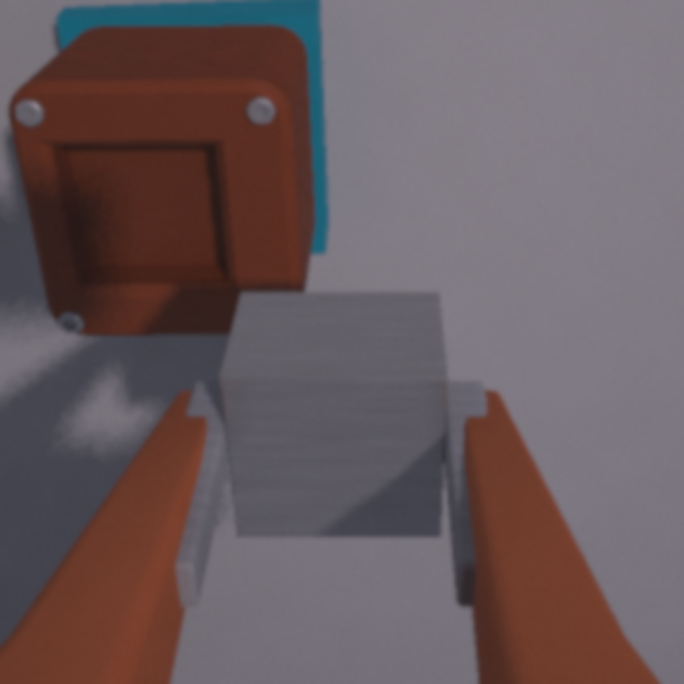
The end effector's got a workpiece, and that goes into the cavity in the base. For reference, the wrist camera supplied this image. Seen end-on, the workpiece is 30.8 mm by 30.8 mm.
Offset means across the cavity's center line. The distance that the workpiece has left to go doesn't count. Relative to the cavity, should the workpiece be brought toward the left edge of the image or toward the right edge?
It should be brought toward the left edge.

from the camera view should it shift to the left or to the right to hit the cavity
to the left

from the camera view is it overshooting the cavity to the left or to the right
to the right
